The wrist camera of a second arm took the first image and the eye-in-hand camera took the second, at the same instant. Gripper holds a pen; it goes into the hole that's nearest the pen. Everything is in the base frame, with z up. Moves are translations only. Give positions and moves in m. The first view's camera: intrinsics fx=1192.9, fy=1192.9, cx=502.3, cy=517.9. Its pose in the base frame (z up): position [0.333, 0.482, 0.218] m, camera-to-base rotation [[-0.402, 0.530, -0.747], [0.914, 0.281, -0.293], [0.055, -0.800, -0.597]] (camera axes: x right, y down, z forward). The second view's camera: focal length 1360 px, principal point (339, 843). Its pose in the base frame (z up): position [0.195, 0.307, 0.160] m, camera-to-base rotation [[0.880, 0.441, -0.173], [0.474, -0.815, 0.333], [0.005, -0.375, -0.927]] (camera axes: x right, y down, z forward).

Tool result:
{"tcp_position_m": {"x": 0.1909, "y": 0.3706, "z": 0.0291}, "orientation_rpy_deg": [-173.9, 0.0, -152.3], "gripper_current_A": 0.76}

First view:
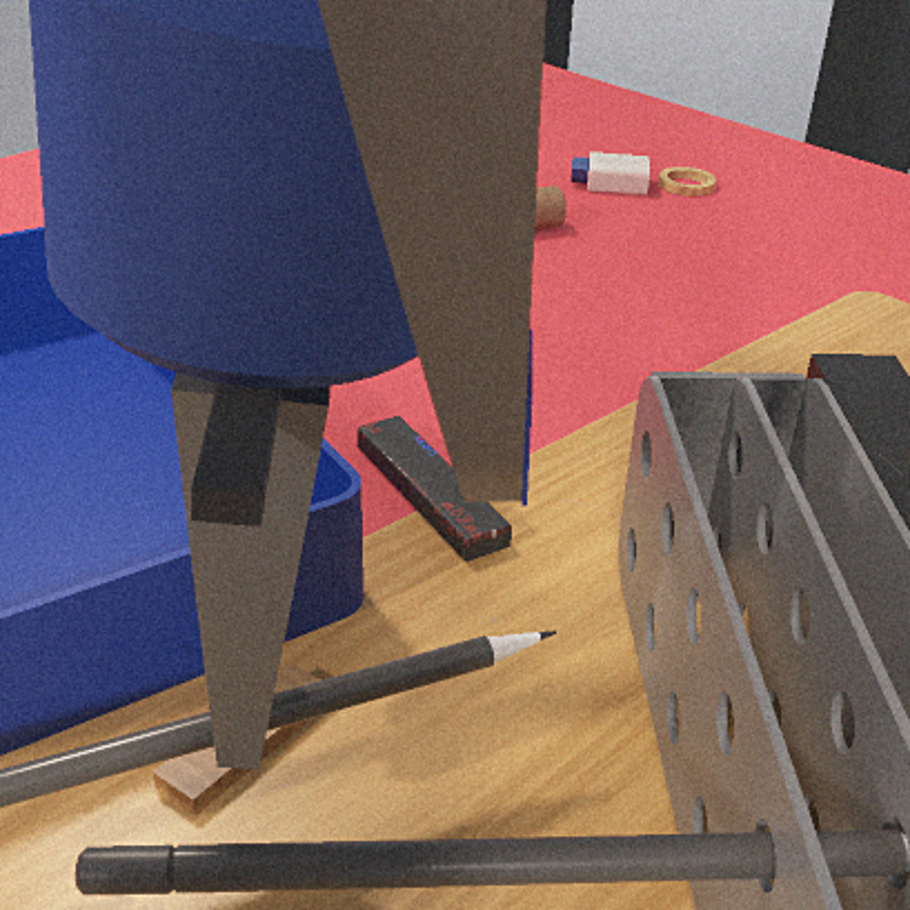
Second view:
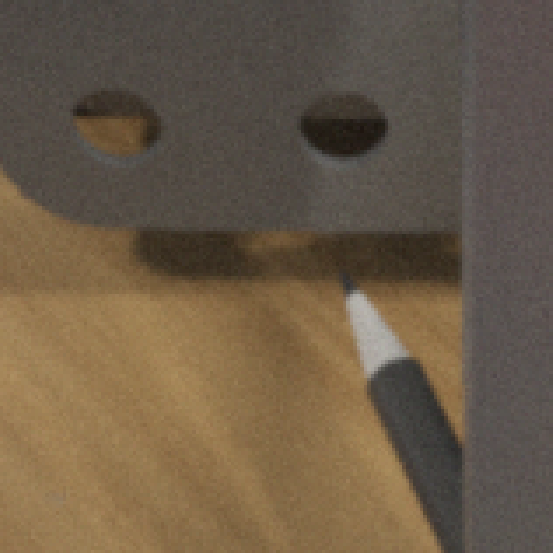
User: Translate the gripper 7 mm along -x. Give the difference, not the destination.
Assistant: {"x": -0.0070, "y": 0.0000, "z": 0.0000}
